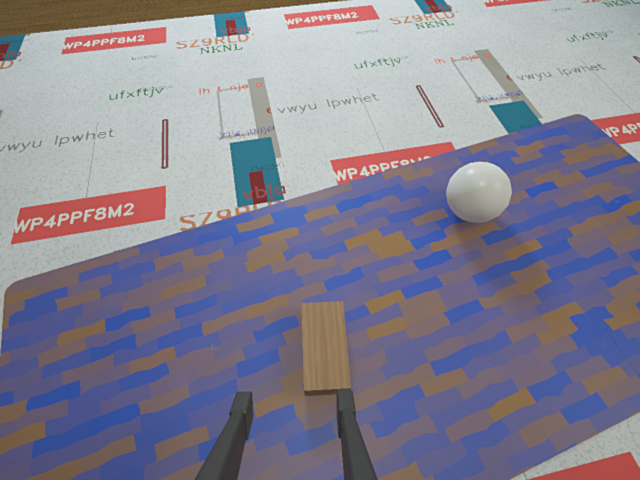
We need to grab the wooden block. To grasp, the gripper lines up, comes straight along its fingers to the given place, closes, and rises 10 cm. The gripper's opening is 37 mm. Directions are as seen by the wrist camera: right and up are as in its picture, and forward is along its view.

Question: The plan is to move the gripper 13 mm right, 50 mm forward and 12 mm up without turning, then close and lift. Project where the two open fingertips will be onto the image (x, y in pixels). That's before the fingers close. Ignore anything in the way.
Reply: [291, 346] and [355, 345]

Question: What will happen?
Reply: It's held firmly, and lifts cleanly.
